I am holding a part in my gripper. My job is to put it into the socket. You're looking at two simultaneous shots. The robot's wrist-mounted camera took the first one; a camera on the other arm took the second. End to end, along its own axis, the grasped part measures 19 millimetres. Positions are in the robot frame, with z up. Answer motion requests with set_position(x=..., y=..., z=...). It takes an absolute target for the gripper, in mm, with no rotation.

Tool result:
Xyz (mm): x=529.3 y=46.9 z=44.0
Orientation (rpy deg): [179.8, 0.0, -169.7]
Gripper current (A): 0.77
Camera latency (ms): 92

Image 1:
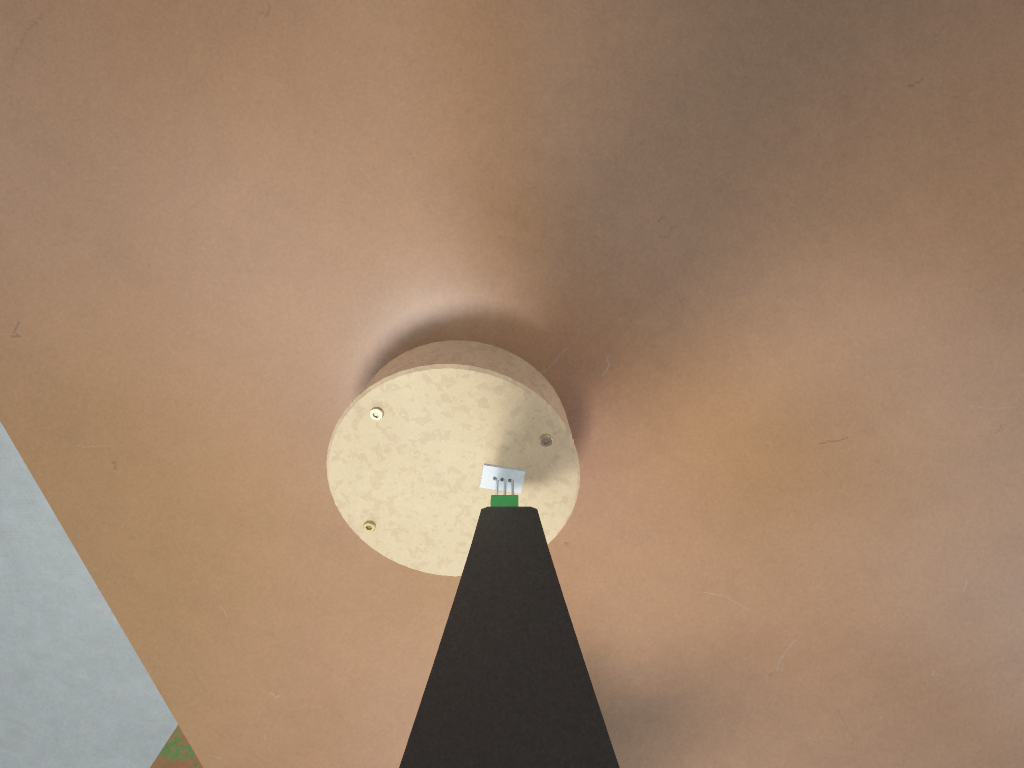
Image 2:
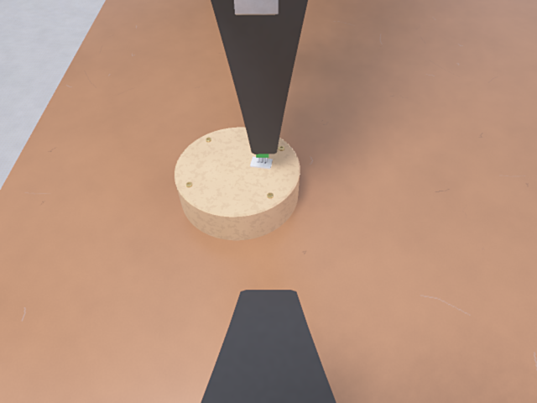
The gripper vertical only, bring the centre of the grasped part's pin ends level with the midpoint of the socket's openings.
set_position(x=529.3, y=46.9, z=43.7)
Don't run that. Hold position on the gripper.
set_position(x=529.3, y=46.9, z=44.0)
